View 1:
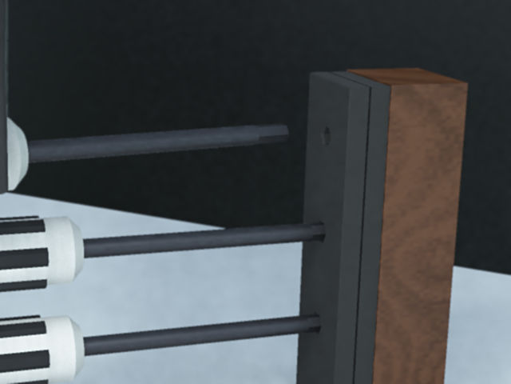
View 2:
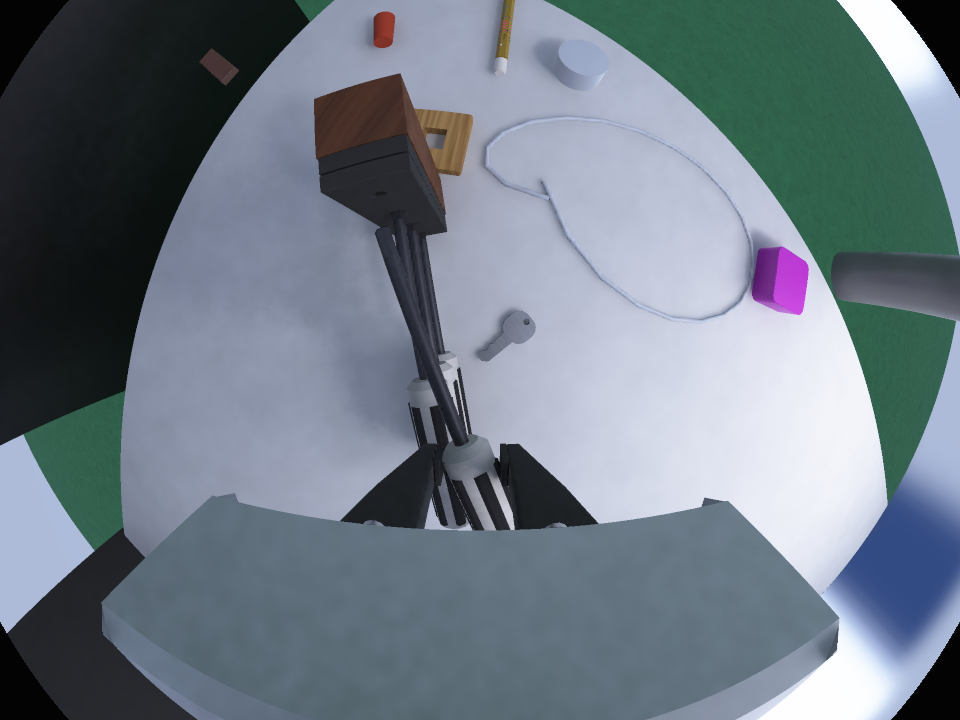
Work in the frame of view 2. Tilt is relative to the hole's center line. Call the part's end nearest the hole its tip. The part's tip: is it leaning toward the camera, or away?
away
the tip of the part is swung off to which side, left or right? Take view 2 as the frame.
left
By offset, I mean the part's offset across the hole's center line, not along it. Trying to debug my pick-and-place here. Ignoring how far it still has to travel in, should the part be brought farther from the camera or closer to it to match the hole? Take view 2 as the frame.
Farther
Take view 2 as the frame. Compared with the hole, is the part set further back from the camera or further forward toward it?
Further forward
